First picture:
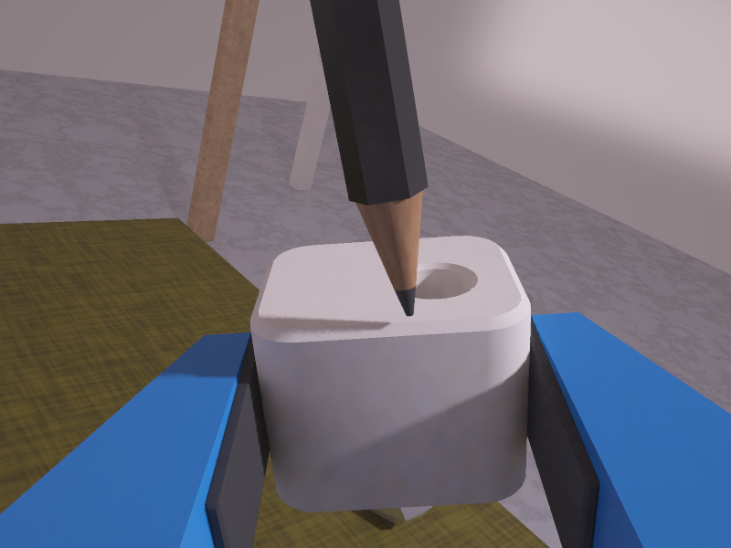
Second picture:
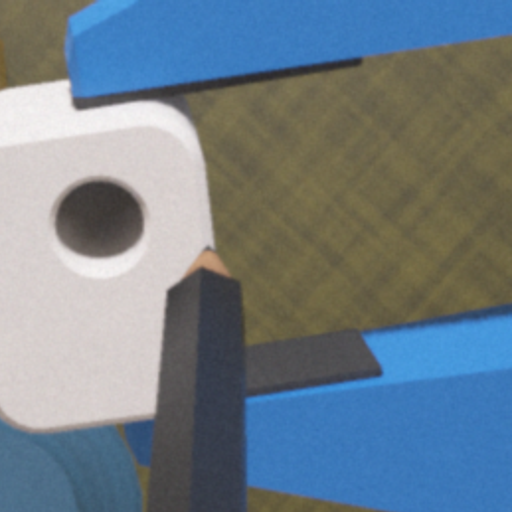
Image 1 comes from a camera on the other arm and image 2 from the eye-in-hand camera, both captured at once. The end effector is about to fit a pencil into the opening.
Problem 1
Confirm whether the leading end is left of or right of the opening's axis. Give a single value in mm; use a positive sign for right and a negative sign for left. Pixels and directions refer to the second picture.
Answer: 11

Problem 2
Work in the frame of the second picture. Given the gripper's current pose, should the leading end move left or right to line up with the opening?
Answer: Left

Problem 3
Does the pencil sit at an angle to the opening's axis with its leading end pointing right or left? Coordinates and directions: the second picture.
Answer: Right

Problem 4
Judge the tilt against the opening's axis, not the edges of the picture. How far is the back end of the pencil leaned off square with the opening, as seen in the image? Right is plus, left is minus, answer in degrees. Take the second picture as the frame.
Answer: -5°

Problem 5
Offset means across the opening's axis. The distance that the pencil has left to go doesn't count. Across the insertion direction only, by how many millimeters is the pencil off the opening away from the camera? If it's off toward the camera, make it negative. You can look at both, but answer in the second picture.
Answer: +3 mm

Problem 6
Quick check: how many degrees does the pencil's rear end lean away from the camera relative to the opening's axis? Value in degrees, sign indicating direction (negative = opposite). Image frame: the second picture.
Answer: 7

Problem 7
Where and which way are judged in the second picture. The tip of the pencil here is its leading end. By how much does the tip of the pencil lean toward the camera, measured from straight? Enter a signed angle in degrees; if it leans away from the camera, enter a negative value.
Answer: 7°
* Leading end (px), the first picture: [409, 315]
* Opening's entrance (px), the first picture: [434, 279]
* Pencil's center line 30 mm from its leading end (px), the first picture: [359, 30]
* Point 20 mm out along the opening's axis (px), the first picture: [429, 119]
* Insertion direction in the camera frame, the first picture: [0.07, 0.91, 0.41]
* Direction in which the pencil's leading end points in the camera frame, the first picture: [0.18, 0.93, 0.32]
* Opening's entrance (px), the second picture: [99, 227]
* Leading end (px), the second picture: [208, 249]
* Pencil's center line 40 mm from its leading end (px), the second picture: [200, 441]
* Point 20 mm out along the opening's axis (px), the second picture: [99, 284]
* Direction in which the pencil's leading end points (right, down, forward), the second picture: [0.06, -0.58, 0.81]
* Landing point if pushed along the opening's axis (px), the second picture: [207, 246]
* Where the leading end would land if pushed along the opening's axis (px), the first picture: [410, 323]

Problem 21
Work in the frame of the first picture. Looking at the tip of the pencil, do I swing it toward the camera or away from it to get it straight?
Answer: Away

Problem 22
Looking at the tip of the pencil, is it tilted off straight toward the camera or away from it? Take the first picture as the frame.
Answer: Toward
